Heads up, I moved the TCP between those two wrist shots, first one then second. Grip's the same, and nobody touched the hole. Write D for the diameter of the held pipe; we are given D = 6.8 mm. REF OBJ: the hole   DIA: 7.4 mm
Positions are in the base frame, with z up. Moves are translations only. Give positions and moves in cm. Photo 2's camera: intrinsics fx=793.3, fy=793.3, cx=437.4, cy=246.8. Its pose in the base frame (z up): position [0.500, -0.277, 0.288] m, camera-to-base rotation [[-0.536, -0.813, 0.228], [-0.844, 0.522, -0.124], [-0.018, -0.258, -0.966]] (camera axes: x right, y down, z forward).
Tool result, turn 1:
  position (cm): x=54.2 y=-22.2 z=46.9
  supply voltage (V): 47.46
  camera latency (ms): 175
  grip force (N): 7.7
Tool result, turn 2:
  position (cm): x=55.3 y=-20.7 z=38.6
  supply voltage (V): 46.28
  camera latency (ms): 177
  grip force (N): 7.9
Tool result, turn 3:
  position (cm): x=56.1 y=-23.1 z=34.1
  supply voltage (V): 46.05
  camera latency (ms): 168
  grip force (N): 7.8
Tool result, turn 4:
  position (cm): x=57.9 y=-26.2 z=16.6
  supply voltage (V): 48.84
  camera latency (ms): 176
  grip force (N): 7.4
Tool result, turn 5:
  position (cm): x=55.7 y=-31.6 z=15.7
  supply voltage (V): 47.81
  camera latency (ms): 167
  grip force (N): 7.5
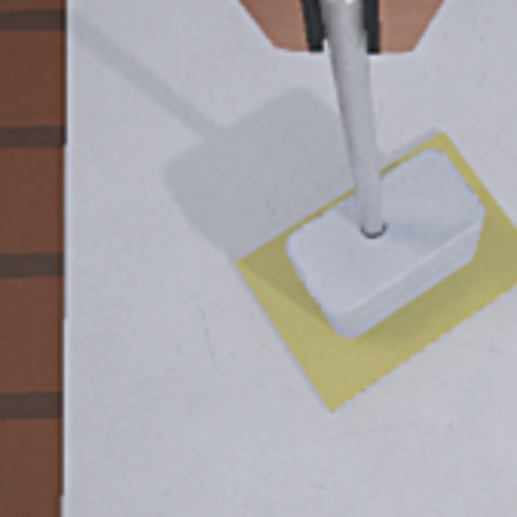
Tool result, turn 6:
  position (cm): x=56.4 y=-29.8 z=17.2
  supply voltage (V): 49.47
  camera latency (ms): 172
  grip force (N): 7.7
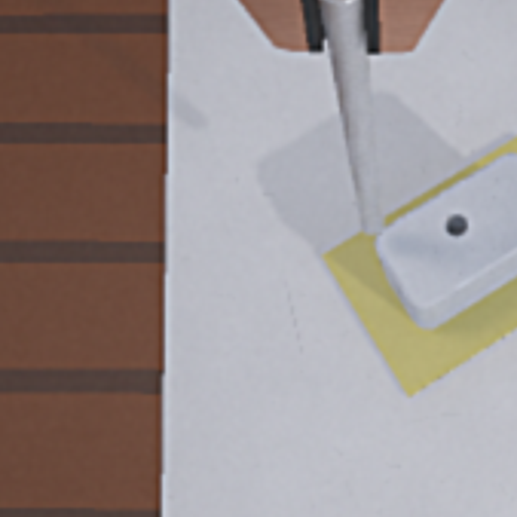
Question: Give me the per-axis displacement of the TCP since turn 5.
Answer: x=0.7 y=1.8 z=1.5
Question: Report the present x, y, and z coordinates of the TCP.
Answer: x=56.4 y=-29.8 z=17.2
